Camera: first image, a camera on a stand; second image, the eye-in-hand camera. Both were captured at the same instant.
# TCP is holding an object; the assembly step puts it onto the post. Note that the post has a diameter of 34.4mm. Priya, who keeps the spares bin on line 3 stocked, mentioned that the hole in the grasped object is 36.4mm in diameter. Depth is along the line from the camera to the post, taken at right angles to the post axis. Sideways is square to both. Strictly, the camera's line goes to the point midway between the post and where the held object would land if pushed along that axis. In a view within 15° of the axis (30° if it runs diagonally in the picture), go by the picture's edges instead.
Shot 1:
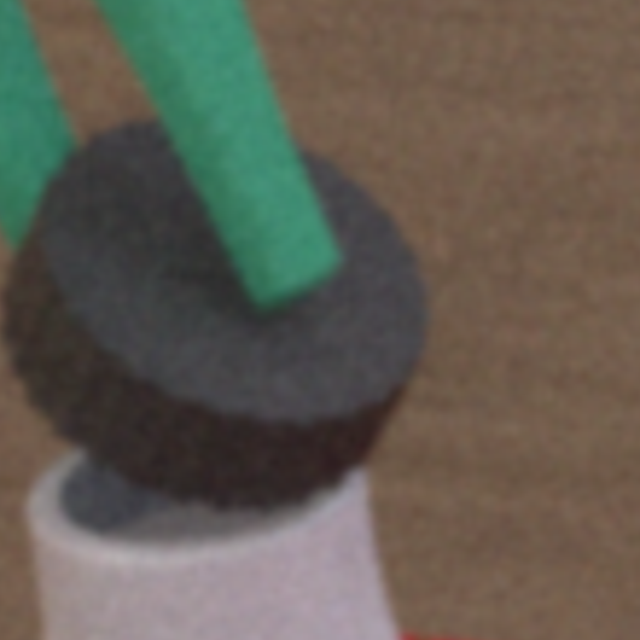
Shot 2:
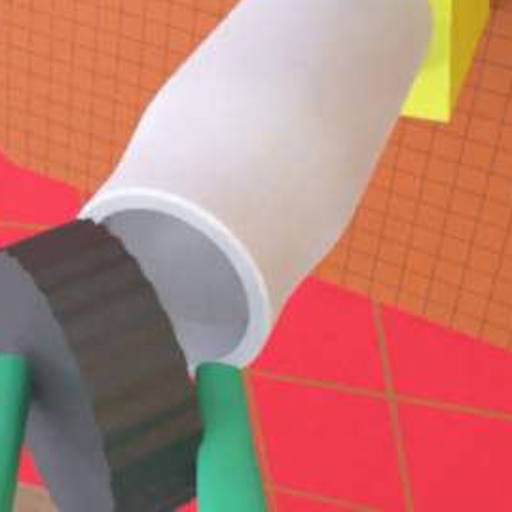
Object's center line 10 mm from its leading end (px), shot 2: (65, 383)
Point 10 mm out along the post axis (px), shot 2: (135, 328)
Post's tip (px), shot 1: (193, 480)
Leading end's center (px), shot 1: (193, 355)
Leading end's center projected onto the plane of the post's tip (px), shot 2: (163, 300)
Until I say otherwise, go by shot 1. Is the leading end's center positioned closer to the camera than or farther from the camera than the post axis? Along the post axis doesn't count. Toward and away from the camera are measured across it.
Farther
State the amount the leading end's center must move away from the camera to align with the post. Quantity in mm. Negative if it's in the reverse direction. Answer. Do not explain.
-1.7
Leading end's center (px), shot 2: (126, 355)
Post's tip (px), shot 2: (163, 287)
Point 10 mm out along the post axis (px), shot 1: (180, 391)
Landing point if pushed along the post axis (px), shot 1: (210, 470)
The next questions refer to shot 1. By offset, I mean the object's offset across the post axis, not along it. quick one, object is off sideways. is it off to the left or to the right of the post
to the right
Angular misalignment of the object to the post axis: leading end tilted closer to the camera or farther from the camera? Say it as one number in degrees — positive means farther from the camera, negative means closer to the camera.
+25
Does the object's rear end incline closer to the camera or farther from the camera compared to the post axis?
Closer
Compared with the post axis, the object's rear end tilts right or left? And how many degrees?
24° right
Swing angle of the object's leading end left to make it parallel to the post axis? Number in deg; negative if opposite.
-24
